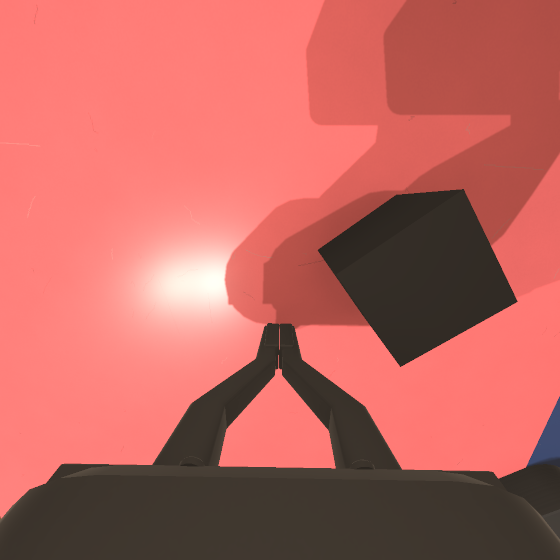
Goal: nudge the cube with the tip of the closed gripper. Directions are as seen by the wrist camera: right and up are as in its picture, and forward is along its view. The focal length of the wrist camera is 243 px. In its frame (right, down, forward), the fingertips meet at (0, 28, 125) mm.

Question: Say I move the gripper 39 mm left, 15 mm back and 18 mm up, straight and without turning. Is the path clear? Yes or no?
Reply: Yes
